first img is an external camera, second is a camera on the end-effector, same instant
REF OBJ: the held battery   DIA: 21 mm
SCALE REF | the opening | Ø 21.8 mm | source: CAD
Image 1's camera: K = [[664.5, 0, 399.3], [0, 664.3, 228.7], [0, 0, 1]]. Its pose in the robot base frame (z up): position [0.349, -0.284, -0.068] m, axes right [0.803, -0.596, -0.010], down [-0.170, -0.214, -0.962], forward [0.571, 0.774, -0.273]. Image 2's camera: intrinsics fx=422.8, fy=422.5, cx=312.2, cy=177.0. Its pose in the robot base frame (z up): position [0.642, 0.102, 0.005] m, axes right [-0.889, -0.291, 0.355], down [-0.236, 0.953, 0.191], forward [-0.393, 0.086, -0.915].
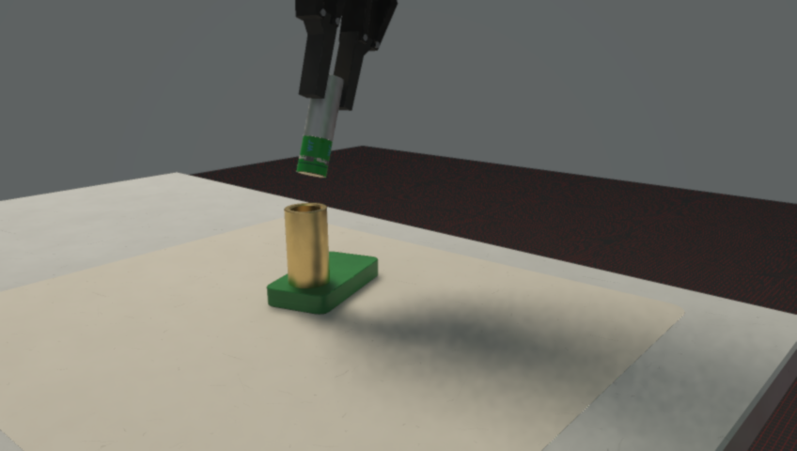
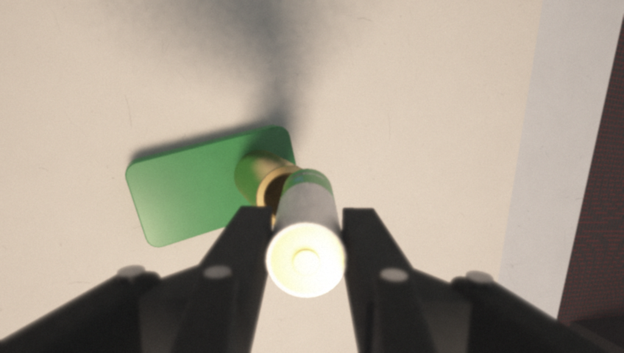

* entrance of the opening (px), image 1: x=305, y=207
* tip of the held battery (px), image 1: x=311, y=174
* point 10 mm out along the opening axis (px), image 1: x=304, y=194
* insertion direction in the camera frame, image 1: [0.01, 0.96, 0.27]
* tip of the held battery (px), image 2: x=307, y=192
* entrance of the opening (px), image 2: x=287, y=197
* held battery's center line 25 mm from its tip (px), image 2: x=307, y=210
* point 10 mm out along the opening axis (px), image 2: x=294, y=202
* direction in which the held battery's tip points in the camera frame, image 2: [-0.01, -0.22, 0.98]
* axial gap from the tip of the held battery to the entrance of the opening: 0.0253 m
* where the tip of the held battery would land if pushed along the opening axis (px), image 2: x=289, y=180
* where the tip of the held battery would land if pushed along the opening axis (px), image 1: x=312, y=209

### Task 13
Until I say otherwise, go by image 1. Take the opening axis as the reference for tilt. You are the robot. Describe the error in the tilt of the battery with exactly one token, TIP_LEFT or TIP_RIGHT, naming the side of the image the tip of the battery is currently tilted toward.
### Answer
TIP_LEFT

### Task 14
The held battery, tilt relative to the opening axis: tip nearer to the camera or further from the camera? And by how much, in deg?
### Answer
nearer, 16 degrees

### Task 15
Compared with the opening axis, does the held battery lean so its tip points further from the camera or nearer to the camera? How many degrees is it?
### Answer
nearer, 16 degrees

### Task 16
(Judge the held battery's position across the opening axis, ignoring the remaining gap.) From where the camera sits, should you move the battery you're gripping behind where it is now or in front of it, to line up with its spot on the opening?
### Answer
Behind
